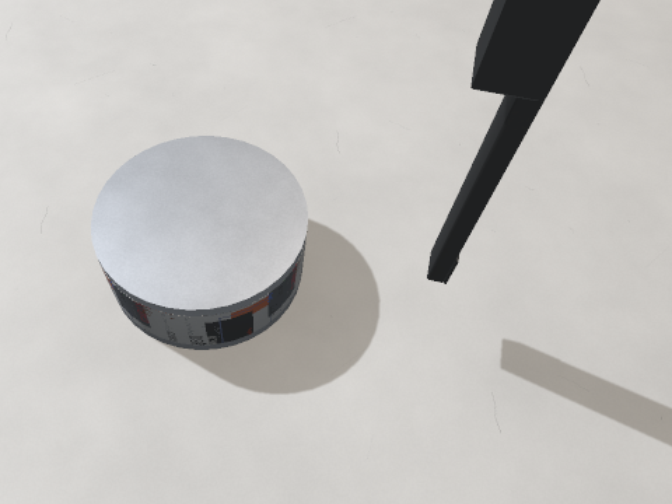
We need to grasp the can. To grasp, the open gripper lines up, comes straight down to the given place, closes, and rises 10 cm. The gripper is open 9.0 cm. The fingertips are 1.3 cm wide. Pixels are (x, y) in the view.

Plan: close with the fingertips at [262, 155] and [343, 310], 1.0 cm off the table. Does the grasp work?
No
